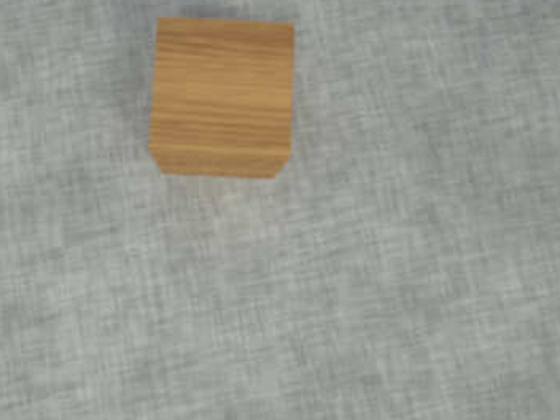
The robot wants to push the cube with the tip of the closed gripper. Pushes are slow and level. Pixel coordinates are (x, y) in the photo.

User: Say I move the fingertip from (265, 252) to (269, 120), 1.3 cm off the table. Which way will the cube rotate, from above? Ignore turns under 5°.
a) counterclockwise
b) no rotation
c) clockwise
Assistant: a
